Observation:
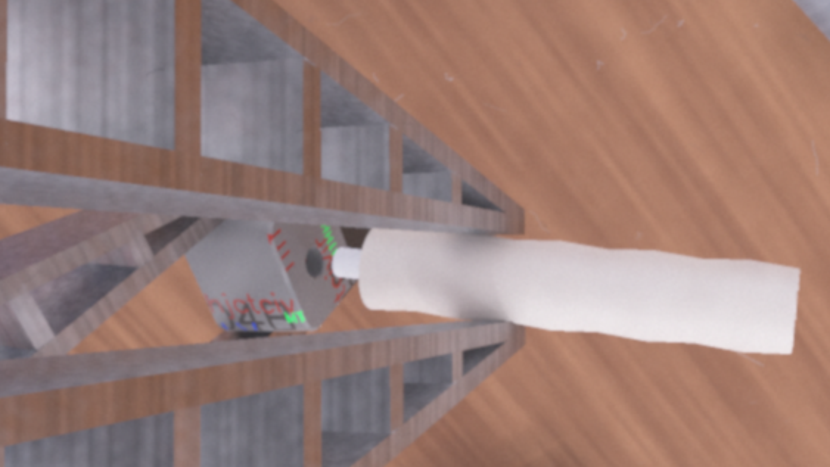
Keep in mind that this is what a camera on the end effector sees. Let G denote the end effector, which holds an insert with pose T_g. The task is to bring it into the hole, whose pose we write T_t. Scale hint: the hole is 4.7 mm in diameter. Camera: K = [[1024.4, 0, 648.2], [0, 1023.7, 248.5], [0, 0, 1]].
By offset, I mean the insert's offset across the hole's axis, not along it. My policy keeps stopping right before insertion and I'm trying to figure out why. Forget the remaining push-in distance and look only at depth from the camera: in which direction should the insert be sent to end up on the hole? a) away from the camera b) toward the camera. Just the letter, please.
a

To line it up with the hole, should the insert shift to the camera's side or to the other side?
the other side

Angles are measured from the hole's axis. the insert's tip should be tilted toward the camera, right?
no

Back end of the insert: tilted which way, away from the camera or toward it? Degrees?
Away from the camera, 8°

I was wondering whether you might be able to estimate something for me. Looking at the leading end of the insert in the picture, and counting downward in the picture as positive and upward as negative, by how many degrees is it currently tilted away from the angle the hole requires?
-7°

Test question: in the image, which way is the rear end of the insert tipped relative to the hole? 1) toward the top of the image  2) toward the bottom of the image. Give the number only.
2
